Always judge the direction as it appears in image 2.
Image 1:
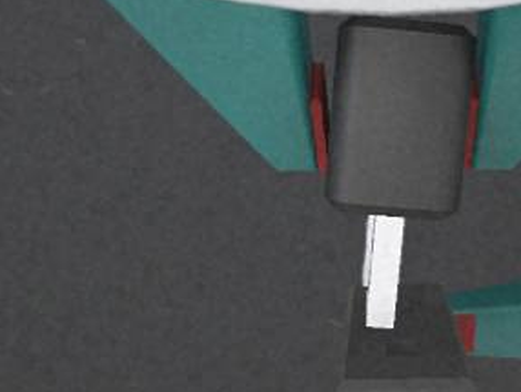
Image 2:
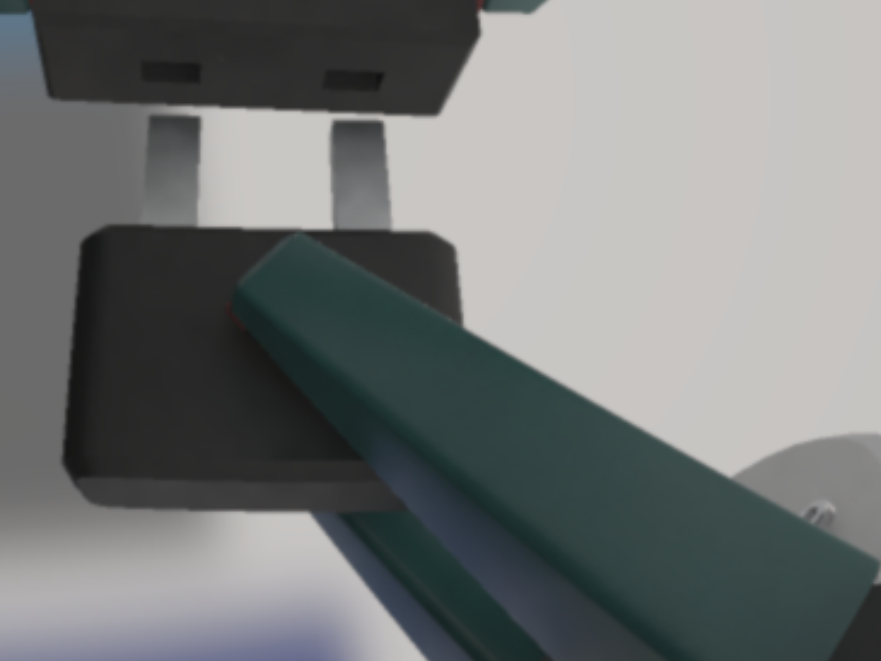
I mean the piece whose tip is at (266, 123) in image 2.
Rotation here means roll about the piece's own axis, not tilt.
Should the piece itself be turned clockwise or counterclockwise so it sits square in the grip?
Clockwise
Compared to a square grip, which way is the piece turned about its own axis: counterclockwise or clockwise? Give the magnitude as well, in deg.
3.5° counterclockwise
